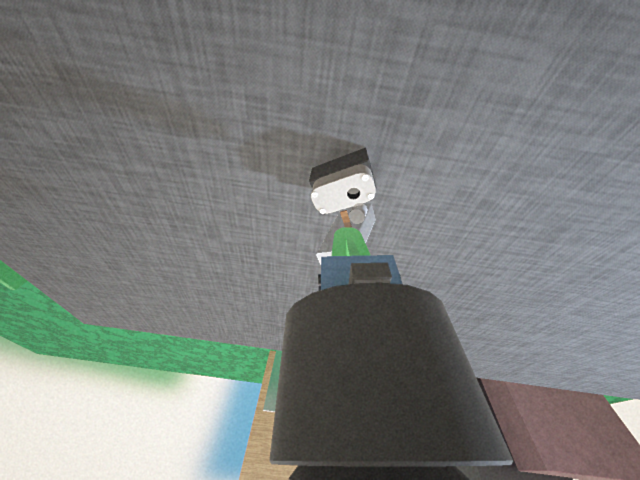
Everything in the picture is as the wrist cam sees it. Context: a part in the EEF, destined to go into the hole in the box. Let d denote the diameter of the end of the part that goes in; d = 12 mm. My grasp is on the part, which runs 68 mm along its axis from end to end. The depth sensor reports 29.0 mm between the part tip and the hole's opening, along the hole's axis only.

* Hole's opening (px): (353,193)
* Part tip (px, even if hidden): (359,209)
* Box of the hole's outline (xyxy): [346, 187, 360, 199]
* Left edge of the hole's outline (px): (346,194)
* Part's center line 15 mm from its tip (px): (355,217)
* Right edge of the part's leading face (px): (367,209)
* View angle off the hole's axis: 30°
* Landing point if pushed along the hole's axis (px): (358,191)
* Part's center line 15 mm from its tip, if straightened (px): (360,221)
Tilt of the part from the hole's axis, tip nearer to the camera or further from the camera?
Further
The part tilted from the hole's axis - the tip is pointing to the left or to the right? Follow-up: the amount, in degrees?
13° right
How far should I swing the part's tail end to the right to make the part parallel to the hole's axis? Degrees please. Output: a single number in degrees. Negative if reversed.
+13
